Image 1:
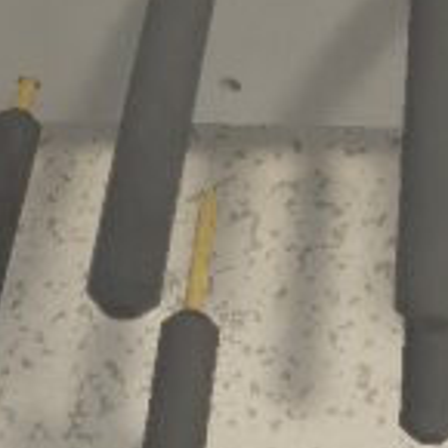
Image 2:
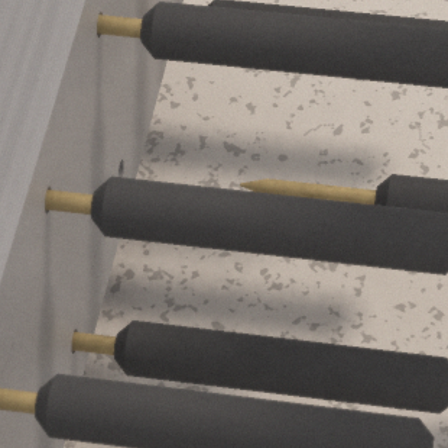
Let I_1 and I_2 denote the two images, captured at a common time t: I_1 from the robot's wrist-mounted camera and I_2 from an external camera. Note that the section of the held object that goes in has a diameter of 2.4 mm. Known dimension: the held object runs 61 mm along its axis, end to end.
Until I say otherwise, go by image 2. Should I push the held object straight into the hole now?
Yes. It's lined up and straight, so guide it straight in.
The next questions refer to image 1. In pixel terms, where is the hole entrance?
[228, 85]
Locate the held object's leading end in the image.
[211, 186]
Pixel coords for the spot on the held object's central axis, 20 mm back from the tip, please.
[190, 328]
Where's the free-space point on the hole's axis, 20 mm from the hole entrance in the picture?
[208, 211]
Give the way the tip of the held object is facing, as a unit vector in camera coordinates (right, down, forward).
[0.04, -0.84, 0.53]
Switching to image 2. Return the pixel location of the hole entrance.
[120, 171]
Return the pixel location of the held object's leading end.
[239, 184]
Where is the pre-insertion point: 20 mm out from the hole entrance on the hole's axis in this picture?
[267, 187]
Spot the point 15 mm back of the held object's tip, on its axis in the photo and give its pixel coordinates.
[351, 196]
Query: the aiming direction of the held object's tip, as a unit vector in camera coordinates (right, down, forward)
[-0.98, -0.12, 0.15]
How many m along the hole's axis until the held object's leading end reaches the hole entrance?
0.0162 m
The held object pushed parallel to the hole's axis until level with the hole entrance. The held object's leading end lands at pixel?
[120, 171]
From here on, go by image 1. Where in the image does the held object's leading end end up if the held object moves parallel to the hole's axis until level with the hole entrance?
[228, 85]
